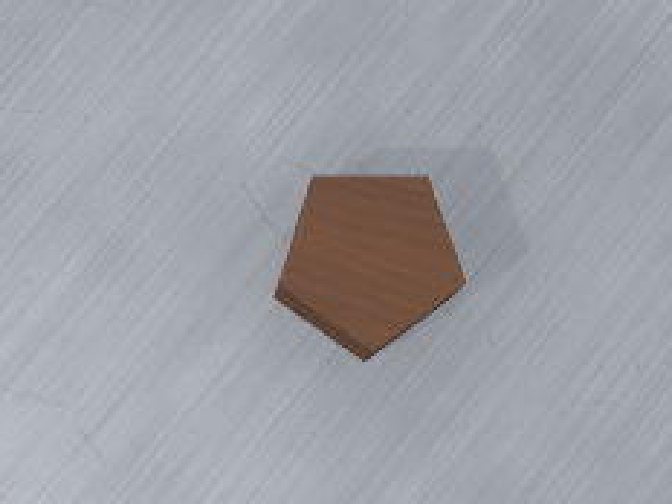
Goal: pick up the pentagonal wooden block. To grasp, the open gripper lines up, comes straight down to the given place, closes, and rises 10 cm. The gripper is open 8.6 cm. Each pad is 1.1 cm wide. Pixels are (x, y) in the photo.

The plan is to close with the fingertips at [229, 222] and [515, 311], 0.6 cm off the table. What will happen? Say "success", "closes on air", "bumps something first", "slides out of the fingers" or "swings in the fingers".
success
